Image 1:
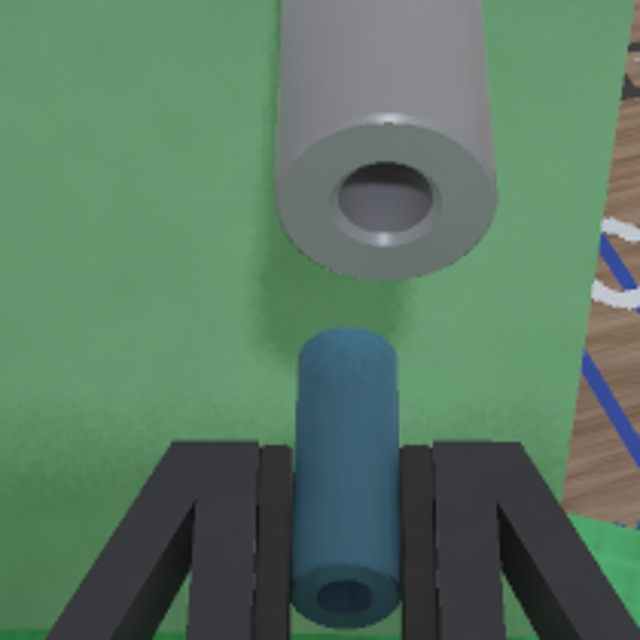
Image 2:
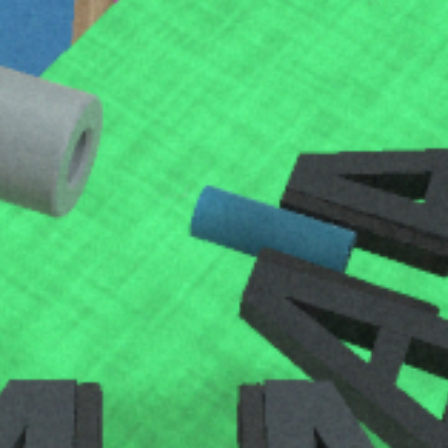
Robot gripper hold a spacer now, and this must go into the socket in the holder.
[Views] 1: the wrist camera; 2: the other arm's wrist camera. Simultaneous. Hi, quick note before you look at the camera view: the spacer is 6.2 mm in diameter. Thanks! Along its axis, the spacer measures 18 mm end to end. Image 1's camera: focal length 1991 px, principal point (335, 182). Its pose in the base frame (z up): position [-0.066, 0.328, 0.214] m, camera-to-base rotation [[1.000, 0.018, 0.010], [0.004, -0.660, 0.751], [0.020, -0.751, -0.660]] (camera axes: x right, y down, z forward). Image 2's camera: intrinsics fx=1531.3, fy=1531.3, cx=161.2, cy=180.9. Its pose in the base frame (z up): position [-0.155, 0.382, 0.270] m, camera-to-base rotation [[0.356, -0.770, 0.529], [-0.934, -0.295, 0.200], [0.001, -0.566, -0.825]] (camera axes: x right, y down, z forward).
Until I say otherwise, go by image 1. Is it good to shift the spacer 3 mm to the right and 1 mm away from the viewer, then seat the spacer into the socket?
Yes. It's already straight, so go ahead.
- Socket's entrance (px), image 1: (385, 204)
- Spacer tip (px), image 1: (347, 362)
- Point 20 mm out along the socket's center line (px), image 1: (390, 426)
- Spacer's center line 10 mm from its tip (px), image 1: (346, 488)
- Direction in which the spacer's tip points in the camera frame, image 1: [0.01, -0.66, 0.75]
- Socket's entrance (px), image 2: (80, 158)
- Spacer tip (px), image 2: (198, 210)
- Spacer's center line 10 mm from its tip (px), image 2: (282, 237)
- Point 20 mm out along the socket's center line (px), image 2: (241, 208)
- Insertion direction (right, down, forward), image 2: [-0.93, -0.29, 0.20]
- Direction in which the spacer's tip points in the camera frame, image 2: [-0.93, -0.30, 0.21]
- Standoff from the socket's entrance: 16 mm
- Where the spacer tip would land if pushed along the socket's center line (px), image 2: (71, 169)
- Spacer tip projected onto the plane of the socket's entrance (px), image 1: (347, 192)
